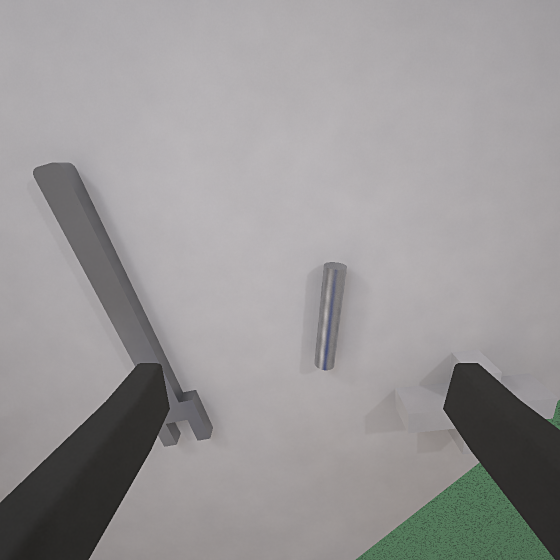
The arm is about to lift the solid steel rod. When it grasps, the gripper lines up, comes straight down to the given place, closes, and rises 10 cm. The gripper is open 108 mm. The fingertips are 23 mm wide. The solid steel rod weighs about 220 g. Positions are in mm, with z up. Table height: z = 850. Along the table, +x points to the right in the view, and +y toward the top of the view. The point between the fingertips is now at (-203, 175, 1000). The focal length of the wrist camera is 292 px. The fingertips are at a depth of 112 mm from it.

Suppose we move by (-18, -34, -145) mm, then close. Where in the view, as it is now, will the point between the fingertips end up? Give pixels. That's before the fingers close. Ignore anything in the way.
(271, 300)

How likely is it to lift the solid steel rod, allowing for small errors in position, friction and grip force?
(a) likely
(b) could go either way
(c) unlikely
c

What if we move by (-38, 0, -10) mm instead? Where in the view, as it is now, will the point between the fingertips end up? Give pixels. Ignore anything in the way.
(213, 370)

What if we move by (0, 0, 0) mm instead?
(307, 388)

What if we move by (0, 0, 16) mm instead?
(311, 421)

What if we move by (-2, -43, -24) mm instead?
(296, 420)
